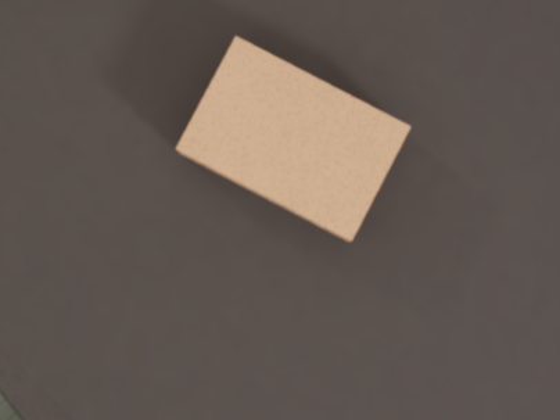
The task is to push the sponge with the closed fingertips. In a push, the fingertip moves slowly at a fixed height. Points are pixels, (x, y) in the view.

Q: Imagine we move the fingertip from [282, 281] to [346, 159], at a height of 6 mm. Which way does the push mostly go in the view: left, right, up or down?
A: up

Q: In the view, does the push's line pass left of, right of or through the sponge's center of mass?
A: Right of it

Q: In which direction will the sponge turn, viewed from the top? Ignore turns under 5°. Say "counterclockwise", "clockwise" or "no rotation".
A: counterclockwise
